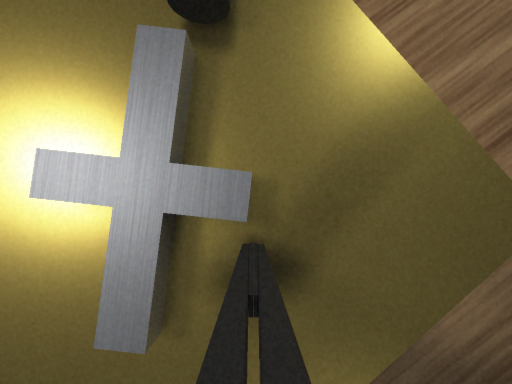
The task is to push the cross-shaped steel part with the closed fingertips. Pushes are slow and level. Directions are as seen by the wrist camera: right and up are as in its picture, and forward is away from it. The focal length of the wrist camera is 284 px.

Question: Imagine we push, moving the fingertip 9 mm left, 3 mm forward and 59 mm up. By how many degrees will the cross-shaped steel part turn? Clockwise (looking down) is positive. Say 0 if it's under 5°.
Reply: -32

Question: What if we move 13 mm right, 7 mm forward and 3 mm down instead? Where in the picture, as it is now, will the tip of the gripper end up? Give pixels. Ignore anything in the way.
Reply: (277, 255)

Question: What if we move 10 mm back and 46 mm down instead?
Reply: (253, 349)

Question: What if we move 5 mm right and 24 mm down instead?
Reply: (262, 297)

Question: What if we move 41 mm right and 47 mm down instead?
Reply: (330, 340)
